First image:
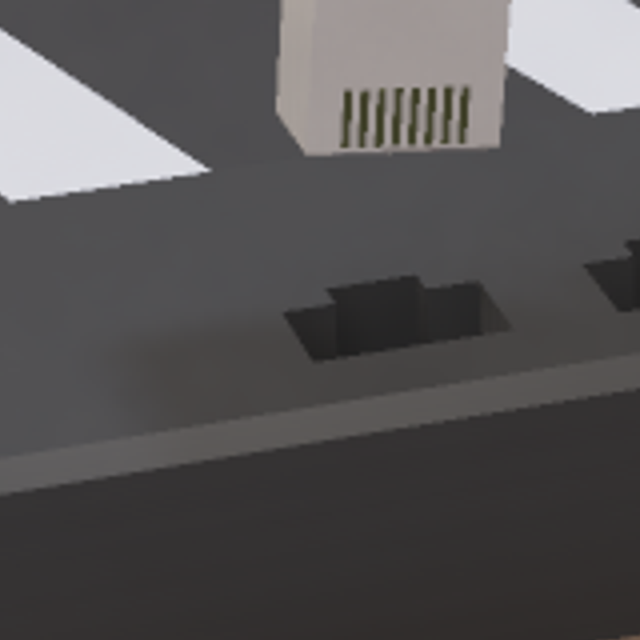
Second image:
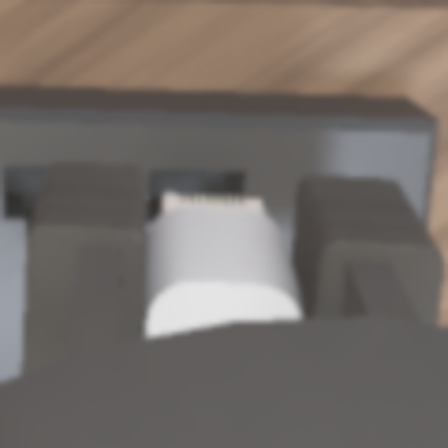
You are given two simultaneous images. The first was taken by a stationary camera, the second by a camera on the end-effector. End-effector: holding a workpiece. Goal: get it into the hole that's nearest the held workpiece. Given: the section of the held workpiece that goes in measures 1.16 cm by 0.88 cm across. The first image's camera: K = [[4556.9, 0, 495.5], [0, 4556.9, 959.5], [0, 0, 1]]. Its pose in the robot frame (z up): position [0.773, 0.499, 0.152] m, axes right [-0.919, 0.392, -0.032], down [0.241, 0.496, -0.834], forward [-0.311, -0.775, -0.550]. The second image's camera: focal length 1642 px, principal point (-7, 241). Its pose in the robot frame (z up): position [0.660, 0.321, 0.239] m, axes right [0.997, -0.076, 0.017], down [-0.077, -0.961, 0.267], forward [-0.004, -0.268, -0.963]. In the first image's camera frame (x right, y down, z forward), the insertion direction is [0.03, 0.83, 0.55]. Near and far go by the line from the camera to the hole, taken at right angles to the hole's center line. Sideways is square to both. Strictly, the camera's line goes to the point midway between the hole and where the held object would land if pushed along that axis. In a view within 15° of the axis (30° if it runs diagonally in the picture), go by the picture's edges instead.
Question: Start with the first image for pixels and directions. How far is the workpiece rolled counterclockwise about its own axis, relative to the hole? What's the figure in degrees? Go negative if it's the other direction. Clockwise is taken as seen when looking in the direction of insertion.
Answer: 0
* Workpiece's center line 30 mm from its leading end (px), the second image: (218, 296)
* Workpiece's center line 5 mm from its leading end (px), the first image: (392, 50)
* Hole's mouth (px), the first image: (397, 321)
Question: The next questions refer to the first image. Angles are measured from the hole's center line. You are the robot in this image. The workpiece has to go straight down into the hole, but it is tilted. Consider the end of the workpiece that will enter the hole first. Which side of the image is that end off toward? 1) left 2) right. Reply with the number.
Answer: 1
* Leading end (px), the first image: (387, 132)
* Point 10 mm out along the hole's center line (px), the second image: (207, 217)
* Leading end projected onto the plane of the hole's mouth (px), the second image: (196, 198)
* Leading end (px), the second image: (209, 222)
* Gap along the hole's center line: 11.9 mm
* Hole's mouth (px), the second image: (196, 198)
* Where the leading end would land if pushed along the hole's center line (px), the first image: (396, 320)
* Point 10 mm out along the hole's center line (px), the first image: (389, 164)
